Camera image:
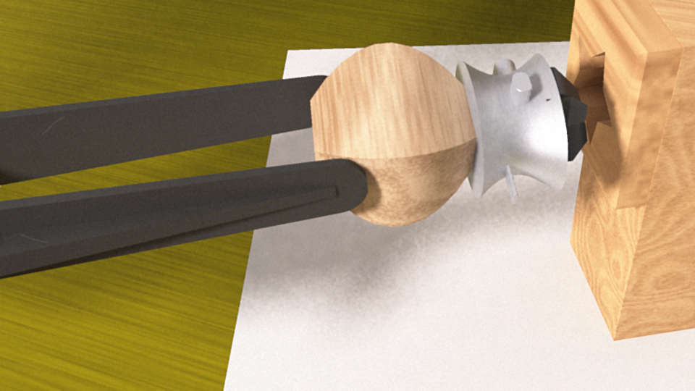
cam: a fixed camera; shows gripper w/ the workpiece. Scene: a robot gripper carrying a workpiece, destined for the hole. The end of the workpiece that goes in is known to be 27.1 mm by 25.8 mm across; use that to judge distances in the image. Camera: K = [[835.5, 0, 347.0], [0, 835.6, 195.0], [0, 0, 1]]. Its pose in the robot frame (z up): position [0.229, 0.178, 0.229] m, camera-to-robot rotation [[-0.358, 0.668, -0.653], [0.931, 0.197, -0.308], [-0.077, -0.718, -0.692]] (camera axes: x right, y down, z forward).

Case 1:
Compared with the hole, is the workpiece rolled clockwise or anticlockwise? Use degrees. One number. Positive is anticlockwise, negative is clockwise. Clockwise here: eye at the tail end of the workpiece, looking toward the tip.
-10

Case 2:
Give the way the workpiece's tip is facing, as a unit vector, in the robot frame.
[-0.43, 0.90, -0.03]

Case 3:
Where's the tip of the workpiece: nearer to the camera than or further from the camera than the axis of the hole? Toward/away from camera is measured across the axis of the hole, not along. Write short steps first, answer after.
Tip at [579, 118], hole at [590, 89]
Gap along the axis ≈ 10.7 mm
Pushed straight in, it lands at [618, 112]
Its miss has a component of 25.0 px nearer to the camera
Scale that way ≈ 1.29 px/mm
Offset = 25.0 / 1.29 = 19.4 mm
So: Nearer

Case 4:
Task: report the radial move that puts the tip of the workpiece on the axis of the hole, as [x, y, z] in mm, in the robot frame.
[-17.2, -9.4, -6.8]

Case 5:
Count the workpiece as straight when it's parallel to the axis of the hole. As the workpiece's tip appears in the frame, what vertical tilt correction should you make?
Tip tilted up

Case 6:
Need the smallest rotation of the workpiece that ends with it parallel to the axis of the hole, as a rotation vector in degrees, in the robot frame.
[2, 1, 3]

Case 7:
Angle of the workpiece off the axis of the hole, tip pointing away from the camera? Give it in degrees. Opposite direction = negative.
-1

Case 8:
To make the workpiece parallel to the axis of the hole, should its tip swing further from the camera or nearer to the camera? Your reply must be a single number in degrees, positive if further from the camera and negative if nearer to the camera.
1

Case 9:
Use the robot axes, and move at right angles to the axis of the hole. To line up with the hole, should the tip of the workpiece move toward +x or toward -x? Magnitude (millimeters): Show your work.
Move toward the bottom of the picture ≈ -7.4 mm, along [0.56, 0.31, -0.77]
Move further from the camera ≈ 19.4 mm, along [-0.67, -0.37, -0.64]
x: -7.4 × 0.56 + 19.4 × -0.67 = -17.1 mm
So: -x, 17.1 mm
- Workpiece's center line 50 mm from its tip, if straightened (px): [396, 144]
